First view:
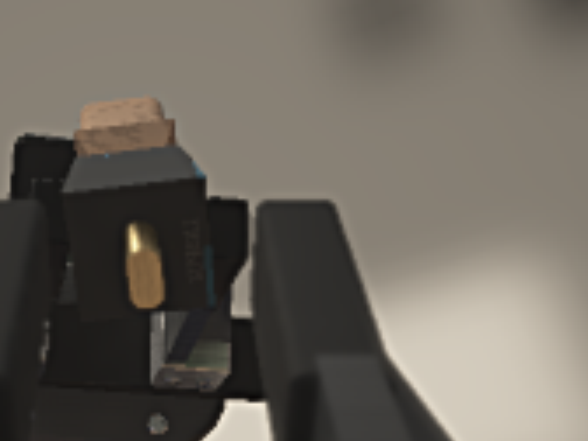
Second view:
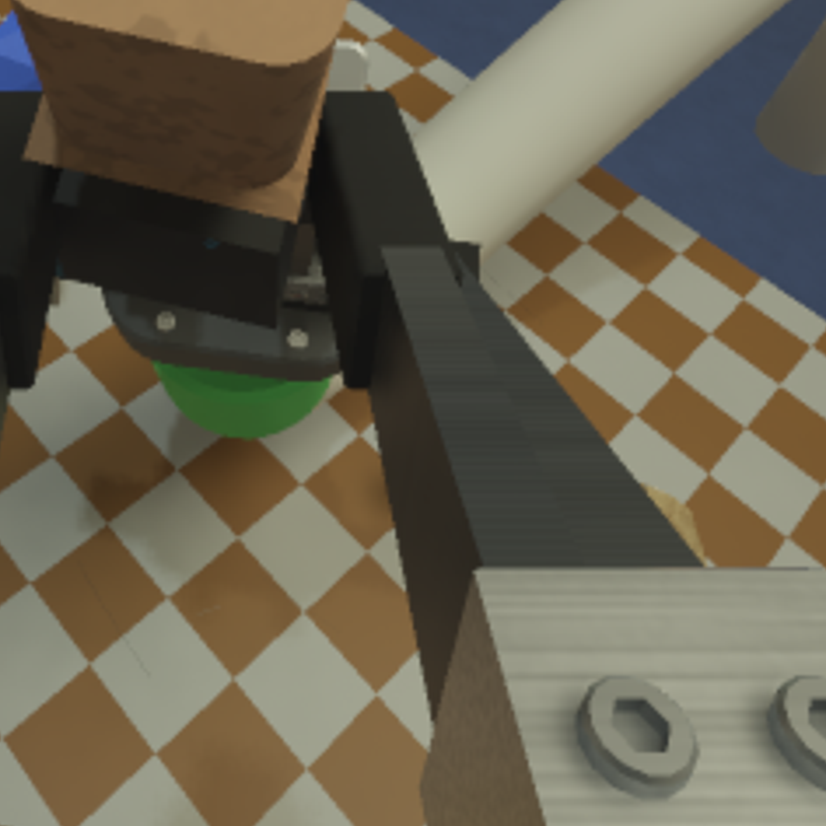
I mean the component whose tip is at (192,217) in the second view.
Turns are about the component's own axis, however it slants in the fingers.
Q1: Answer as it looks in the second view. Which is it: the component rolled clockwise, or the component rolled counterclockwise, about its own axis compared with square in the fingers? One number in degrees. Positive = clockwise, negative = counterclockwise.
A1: 14

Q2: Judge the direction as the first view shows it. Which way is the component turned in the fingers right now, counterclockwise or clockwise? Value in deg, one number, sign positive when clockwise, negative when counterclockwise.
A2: -14

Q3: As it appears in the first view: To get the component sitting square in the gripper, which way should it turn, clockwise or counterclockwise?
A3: clockwise
